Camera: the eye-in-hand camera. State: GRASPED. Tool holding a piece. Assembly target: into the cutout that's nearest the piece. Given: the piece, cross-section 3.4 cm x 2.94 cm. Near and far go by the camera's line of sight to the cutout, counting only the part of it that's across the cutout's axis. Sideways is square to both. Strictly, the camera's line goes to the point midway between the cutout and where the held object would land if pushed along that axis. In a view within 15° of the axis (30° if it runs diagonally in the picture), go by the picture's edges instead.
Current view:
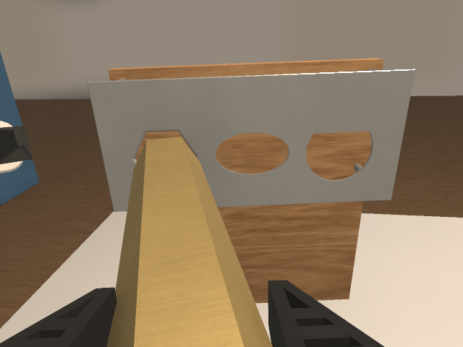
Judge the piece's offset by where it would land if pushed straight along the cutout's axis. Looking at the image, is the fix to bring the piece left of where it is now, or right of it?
The fix is to bring it left.
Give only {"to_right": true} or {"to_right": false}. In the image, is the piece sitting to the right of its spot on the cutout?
{"to_right": true}
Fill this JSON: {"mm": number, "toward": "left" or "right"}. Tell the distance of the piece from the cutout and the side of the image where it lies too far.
{"mm": 2.5, "toward": "right"}
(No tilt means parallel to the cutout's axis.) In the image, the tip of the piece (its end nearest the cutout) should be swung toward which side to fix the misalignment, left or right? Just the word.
right
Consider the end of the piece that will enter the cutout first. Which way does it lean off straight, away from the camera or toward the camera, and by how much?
Away from the camera, 6°
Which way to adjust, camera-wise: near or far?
Far.
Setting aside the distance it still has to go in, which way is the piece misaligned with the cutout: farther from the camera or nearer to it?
Nearer
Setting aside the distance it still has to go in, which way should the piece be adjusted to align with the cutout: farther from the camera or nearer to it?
Farther
